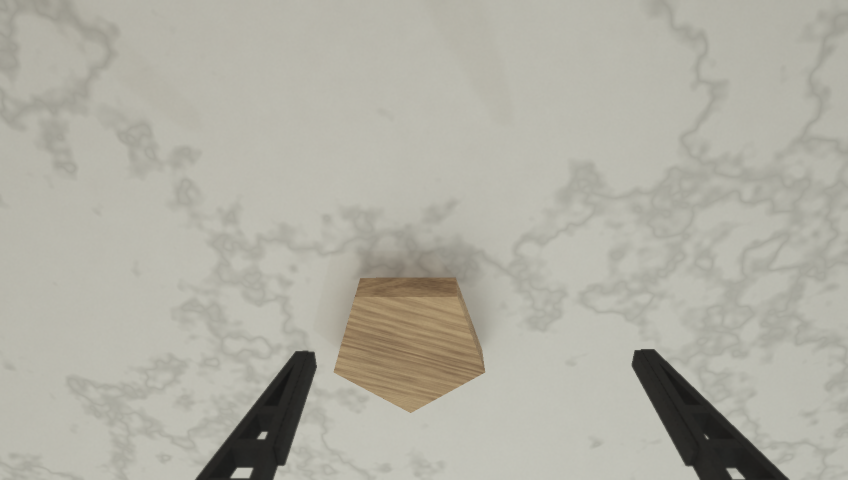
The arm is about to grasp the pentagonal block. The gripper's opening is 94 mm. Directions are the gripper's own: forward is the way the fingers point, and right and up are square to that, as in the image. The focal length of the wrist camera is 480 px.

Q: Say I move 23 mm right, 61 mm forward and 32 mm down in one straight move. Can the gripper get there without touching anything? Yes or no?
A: No

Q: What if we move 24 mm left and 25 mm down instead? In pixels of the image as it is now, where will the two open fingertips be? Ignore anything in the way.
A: (253, 420) and (543, 419)

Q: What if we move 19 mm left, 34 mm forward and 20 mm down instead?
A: (292, 340) and (539, 339)
